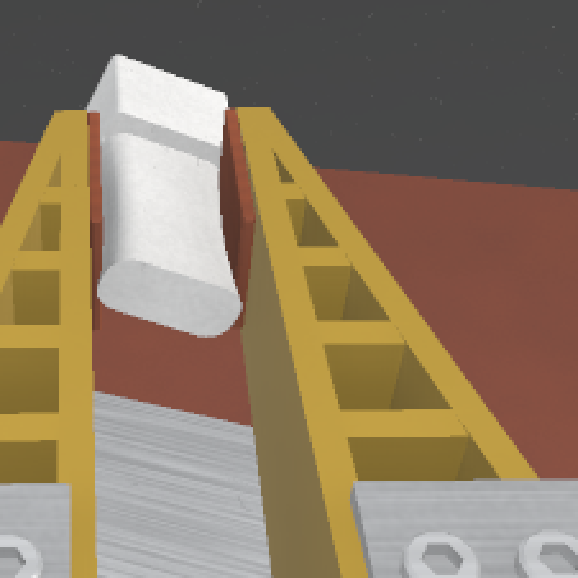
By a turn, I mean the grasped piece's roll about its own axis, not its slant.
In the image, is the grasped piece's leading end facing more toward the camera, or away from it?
Away
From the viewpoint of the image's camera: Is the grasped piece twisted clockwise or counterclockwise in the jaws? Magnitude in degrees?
Clockwise, 24°
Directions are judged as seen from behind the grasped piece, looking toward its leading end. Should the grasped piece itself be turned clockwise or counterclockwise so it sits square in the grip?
Counterclockwise
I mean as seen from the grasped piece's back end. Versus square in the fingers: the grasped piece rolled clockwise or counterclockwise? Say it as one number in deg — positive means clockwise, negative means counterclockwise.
24
